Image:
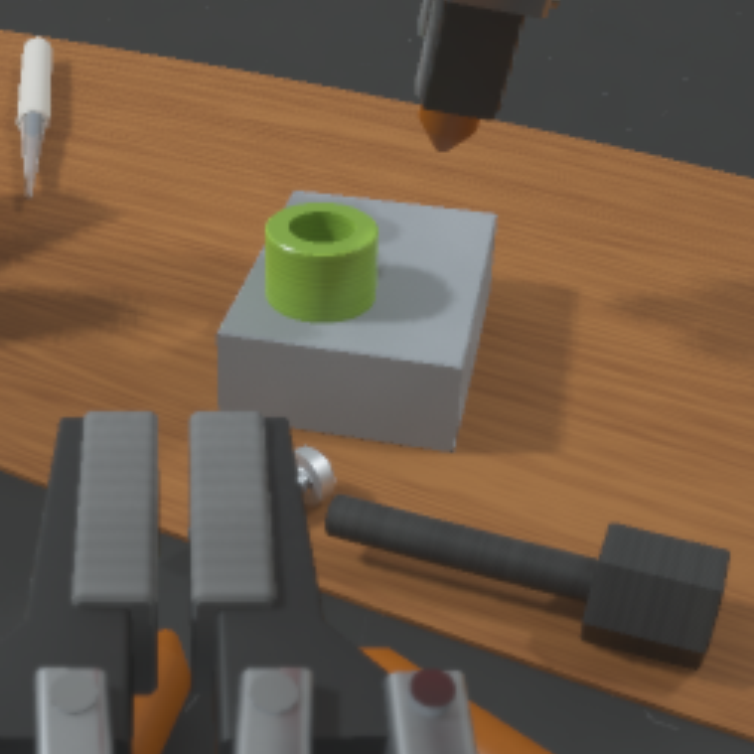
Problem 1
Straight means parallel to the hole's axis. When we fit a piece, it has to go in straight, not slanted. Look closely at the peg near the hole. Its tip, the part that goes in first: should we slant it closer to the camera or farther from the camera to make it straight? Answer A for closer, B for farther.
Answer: A
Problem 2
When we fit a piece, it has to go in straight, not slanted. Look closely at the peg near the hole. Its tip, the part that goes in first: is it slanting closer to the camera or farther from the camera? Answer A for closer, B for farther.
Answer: B
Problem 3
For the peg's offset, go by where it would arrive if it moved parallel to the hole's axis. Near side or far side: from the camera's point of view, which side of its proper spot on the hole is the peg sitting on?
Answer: Far side
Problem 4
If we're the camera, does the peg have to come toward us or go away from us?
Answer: toward us
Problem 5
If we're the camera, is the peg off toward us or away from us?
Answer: away from us
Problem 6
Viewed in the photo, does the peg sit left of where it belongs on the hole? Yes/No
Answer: No
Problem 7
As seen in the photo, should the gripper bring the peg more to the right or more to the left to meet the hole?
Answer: It should bring it more to the left.
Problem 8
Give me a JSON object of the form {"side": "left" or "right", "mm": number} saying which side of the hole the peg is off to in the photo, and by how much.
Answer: {"side": "right", "mm": 26}
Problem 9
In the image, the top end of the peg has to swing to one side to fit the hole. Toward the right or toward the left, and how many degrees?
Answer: Toward the left, 8°
